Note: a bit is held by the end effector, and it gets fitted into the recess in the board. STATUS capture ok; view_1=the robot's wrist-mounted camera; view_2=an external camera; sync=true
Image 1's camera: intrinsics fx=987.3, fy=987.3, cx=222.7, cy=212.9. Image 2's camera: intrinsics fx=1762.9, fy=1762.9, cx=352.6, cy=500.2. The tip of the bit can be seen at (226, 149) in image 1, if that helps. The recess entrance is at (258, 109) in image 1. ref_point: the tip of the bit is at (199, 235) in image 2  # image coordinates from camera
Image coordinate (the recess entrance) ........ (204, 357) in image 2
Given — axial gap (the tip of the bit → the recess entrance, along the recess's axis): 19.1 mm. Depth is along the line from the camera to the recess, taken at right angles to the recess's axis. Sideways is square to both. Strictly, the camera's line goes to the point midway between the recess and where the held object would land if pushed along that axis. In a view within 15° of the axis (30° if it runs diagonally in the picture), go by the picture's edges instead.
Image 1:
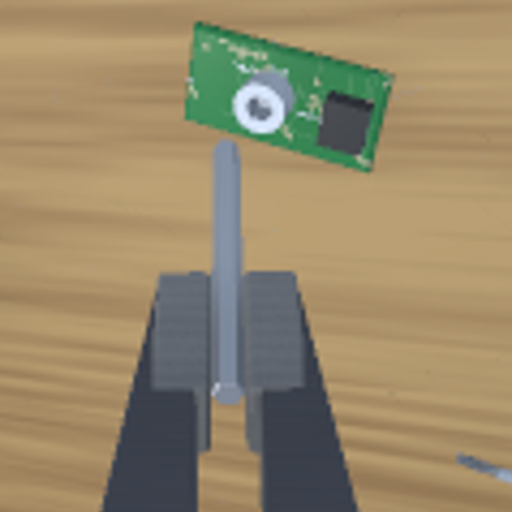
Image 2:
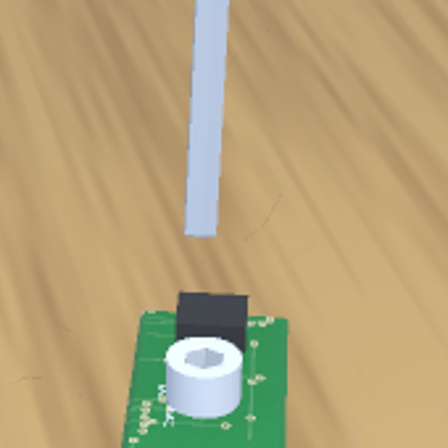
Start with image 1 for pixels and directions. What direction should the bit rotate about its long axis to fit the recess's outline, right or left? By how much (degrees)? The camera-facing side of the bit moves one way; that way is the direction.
Can't tell exactly from this view: probably between 13° left and 14° right. I'd look again from closer, or from another side.
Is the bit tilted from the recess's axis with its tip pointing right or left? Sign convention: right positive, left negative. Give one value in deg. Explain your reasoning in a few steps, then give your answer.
Tip at (226, 149)
50 mm back along its center line: (227, 341)
If it were straight, that would be at (105, 311)
The difference has a component of 115.9 px right
At about 7.07 px/mm, that's 115.9 / 7.07 = 16.4 mm
Its rear end leans asin(16.4 / 50) = 19° that way, so its tip points left
=> -19
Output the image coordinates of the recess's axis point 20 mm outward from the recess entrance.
(223, 156)
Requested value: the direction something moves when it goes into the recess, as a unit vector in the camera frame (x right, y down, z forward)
[0.35, -0.51, 0.79]
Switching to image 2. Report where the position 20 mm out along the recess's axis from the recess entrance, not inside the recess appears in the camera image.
(207, 230)
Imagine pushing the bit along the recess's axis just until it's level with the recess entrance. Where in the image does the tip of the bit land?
(197, 356)
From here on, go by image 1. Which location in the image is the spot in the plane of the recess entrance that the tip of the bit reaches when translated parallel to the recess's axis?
(259, 104)
